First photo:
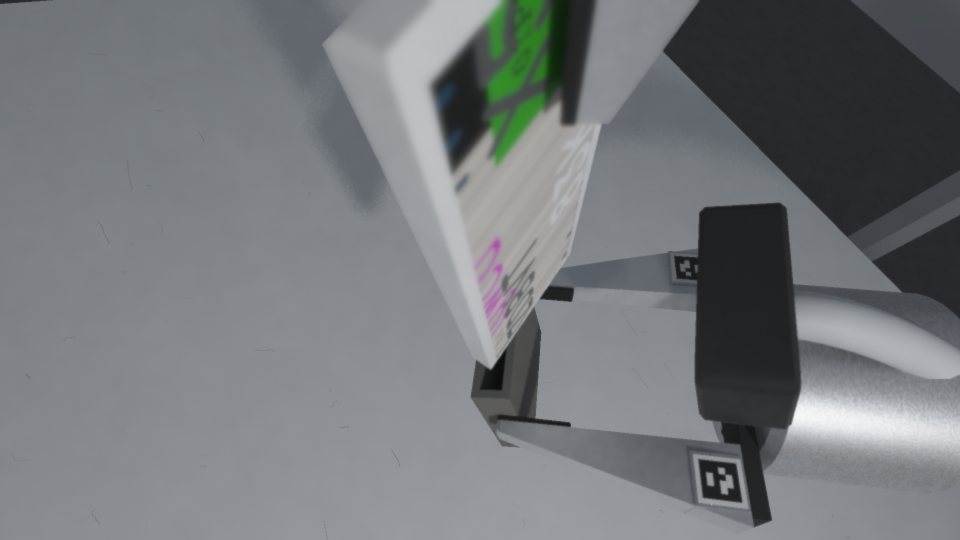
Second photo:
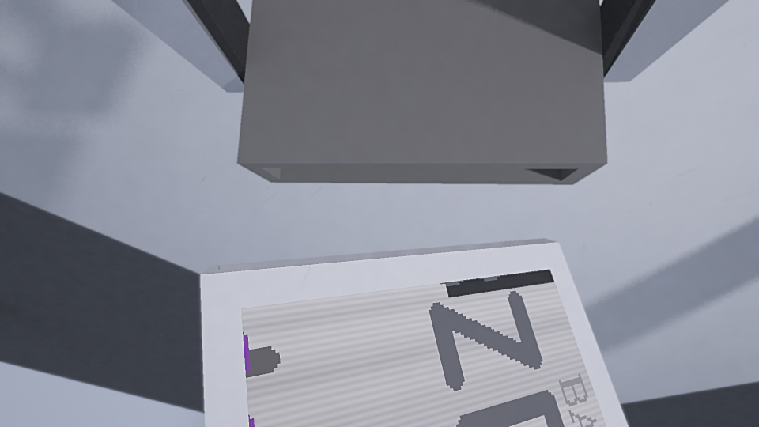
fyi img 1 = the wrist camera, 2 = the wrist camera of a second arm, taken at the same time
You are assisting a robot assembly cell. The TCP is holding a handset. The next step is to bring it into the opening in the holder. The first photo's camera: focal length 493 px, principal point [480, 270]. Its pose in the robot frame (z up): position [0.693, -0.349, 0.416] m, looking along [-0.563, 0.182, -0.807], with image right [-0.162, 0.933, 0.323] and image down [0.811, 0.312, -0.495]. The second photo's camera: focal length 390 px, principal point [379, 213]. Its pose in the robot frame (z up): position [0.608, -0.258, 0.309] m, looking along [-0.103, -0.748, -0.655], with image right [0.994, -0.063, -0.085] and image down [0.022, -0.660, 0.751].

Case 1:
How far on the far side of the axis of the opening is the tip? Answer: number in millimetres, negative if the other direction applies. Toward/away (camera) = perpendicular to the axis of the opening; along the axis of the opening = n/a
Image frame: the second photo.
-11.3
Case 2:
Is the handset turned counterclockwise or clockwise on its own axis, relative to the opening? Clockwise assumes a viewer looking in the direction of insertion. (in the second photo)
clockwise
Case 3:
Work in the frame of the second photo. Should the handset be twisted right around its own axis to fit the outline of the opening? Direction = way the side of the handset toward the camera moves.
no
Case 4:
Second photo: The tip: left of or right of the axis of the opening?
left
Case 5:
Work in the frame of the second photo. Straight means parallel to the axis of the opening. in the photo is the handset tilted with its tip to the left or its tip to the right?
left
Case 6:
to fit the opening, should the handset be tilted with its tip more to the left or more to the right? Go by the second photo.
right
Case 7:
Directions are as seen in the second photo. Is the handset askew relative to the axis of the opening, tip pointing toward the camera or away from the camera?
away
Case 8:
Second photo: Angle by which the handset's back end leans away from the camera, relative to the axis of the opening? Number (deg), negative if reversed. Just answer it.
-12
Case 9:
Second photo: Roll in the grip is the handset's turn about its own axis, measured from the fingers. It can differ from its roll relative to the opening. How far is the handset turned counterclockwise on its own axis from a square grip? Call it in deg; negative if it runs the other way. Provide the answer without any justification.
-30
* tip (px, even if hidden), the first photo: [522, 305]
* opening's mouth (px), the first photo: [498, 326]
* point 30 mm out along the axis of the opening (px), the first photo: [479, 280]
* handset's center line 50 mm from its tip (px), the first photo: [523, 246]
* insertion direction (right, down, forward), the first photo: [0.23, 0.59, 0.78]
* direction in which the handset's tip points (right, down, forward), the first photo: [0.08, 0.35, 0.93]
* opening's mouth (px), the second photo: [412, 174]
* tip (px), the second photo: [402, 255]
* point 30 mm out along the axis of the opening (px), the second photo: [407, 362]
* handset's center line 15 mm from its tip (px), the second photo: [429, 374]
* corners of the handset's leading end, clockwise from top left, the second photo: [212, 265], [544, 238], [523, 248], [212, 277]
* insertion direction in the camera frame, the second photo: [0.04, -0.99, 0.15]
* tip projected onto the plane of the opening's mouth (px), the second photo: [405, 154]
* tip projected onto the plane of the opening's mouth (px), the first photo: [529, 325]
